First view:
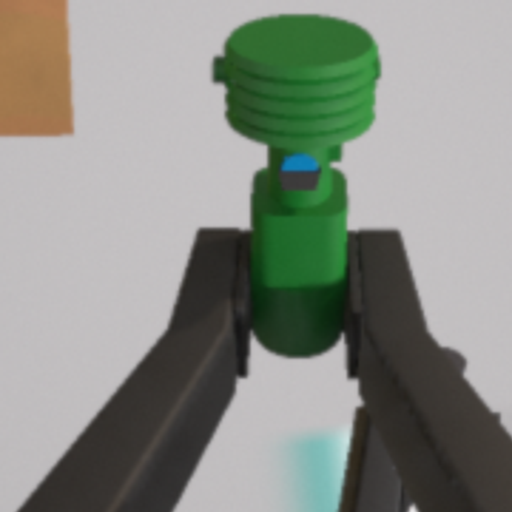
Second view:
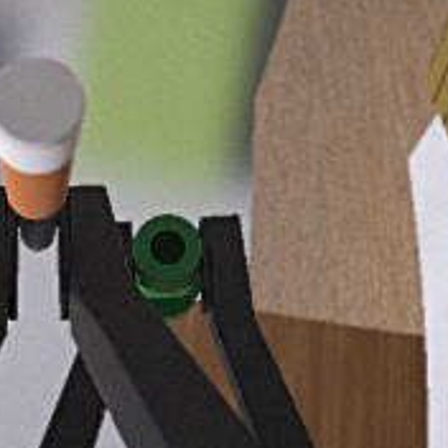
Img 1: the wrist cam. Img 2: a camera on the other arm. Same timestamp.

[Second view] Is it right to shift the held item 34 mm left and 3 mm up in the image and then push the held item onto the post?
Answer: Not yet. Swing the held item's rear end 9 deg left and 6 deg up in the image, pivoting on its leading end. Then make that move, and push it straight on.
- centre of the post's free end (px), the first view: (447, 359)
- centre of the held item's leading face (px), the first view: (297, 327)
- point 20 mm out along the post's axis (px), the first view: (474, 282)
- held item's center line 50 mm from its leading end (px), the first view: (300, 100)
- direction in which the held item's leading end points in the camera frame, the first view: [-0.01, 0.85, 0.53]
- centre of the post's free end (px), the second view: (37, 234)
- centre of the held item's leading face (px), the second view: (167, 247)
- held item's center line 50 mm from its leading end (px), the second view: (164, 281)
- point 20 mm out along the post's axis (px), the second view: (37, 244)
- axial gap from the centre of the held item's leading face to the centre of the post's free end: 6 mm
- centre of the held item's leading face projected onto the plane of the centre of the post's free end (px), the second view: (172, 244)
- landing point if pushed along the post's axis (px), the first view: (292, 351)
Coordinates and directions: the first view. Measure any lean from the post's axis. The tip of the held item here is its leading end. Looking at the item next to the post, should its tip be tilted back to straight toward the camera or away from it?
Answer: Its tip should be tilted back toward the camera.
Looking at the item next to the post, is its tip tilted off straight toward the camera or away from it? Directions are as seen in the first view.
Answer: Its tip is tilted off away from the camera.
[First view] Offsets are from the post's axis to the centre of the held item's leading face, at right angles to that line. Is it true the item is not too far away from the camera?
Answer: Yes
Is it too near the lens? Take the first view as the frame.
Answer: Yes
